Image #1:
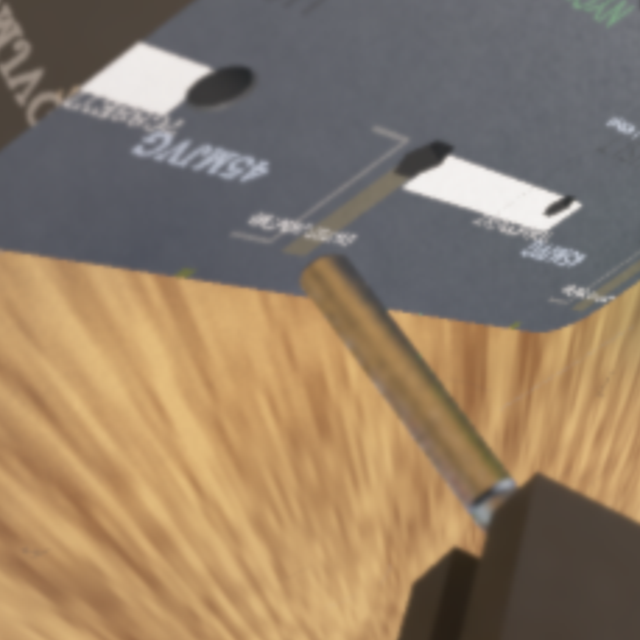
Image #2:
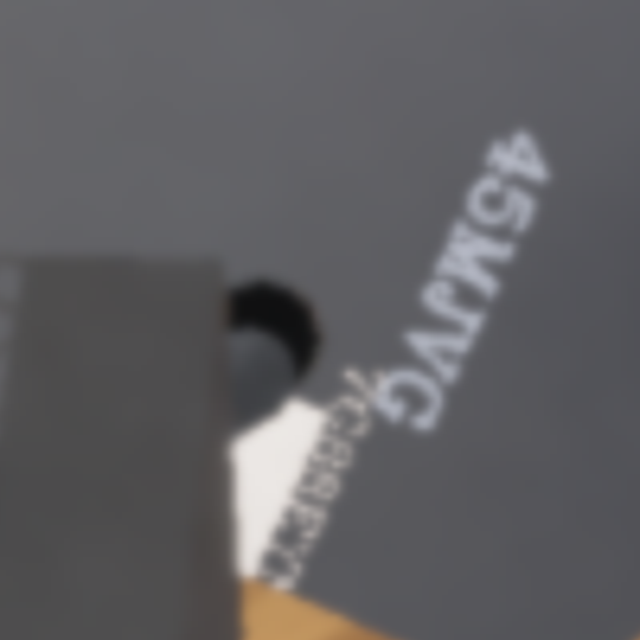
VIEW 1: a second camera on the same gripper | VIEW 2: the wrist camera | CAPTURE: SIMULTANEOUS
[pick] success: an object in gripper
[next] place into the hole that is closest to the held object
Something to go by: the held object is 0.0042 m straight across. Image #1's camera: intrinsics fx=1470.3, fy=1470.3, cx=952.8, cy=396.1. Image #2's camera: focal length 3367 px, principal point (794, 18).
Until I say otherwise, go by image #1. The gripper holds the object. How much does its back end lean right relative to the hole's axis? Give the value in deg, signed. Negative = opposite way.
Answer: 6
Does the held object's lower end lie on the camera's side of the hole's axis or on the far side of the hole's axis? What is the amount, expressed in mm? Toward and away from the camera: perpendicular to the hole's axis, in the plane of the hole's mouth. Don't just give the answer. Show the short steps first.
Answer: Leading end at (321, 267), hole at (221, 89)
Gap along the axis ≈ 16.9 mm
Pushed straight in, it lands at (221, 95)
Its miss has a component of 5.5 px away from the camera
Scale that way ≈ 6.65 px/mm
Offset = 5.5 / 6.65 = 0.8 mm
Answer: Far side, 0.8 mm
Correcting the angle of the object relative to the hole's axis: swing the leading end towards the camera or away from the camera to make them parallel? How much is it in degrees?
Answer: Towards, 7 deg
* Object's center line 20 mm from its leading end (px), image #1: (463, 459)
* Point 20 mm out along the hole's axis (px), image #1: (341, 295)
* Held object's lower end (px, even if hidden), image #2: (249, 377)
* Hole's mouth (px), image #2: (261, 339)
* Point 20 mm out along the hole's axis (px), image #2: (224, 395)
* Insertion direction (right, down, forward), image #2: [-0.08, -0.02, 1.00]
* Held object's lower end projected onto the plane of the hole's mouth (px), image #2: (278, 332)
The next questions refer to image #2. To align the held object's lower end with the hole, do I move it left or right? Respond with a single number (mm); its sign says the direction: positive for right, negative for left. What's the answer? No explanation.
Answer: -0.8
